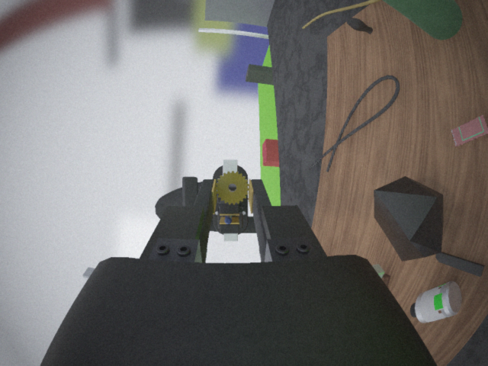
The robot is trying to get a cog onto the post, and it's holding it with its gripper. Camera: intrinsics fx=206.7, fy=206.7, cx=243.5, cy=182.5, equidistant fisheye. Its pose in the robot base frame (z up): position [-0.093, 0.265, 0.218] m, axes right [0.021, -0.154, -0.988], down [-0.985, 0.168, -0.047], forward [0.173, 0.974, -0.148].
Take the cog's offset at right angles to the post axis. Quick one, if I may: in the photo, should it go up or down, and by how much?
Down, 29.0 mm

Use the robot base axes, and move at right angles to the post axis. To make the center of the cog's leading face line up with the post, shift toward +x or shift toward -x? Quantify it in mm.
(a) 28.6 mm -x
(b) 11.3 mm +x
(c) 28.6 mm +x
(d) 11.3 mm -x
a

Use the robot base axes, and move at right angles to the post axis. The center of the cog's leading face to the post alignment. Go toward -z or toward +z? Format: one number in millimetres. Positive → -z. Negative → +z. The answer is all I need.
-2.5

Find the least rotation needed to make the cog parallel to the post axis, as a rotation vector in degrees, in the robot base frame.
[2, 0, 1]

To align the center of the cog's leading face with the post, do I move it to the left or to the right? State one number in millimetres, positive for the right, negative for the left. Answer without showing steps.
-4.0

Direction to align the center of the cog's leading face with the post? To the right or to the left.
Left

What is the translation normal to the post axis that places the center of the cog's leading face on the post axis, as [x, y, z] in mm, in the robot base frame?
[-28.6, 5.8, 2.5]
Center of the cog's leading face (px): [232, 187]
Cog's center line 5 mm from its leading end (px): [232, 187]
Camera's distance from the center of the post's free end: 17.6 cm
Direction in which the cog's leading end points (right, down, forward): [-0.02, -0.04, 1.00]

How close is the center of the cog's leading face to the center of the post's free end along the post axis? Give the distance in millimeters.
Unclear when looking along the axis: roughly 0 to 16 mm. A look from the side would settle it.
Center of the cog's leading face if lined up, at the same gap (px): [228, 222]
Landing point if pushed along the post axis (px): [232, 186]
